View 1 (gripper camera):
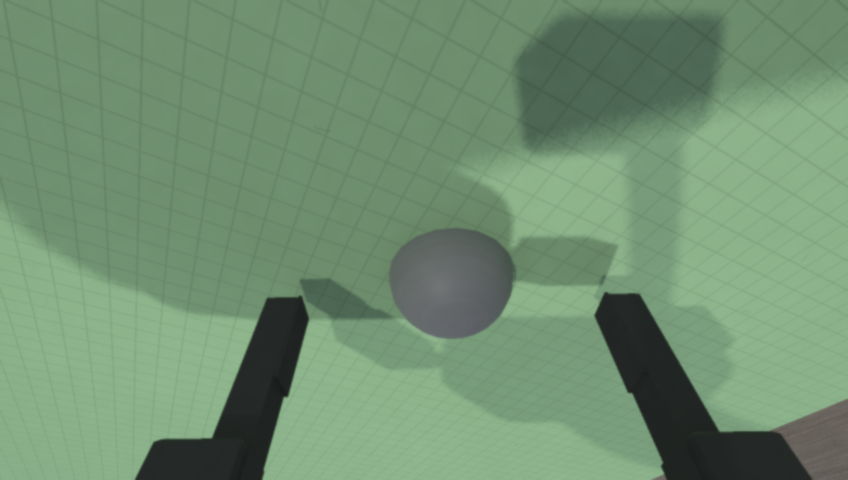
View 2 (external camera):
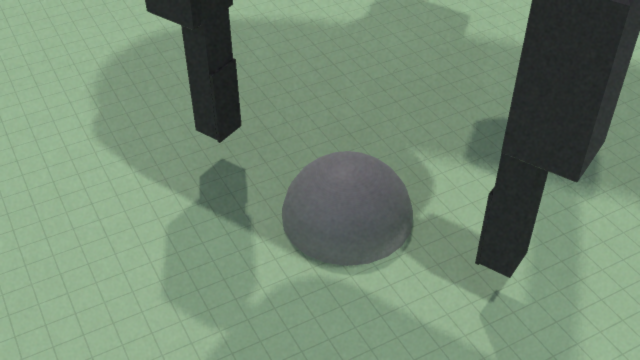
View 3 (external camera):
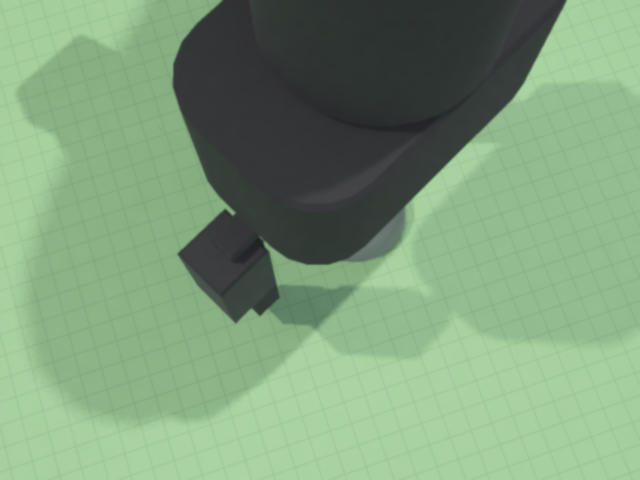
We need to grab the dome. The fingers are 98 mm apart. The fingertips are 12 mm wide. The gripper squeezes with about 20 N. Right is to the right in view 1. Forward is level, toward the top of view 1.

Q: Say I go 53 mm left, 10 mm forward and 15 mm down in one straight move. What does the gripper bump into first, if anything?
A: The dome
